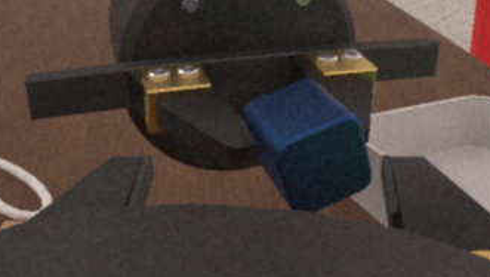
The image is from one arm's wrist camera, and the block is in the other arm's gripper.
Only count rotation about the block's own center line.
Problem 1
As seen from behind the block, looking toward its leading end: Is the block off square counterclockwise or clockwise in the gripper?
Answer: Clockwise
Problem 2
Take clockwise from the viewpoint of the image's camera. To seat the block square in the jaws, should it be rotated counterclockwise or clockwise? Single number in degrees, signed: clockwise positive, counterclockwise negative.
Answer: 18
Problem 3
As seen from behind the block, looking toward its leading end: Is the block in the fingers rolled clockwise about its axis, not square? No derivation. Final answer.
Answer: Yes
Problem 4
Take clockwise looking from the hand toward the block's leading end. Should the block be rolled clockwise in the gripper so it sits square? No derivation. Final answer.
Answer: No
